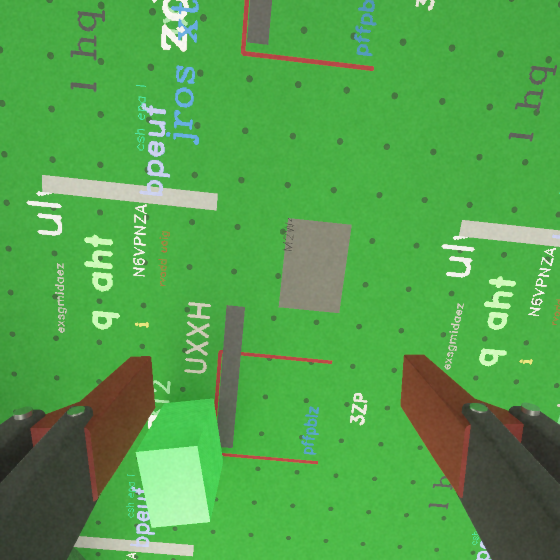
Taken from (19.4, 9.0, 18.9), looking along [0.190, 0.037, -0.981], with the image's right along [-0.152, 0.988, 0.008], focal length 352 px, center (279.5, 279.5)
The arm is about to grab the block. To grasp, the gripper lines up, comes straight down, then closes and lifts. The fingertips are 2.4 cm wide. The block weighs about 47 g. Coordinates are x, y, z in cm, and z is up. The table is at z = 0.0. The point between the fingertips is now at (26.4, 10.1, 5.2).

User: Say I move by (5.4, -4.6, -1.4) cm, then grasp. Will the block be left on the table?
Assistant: No.

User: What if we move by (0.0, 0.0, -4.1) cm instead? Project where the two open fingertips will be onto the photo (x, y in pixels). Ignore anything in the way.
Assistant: (180, 345) and (375, 344)

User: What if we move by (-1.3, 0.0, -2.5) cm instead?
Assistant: (173, 333) and (389, 332)
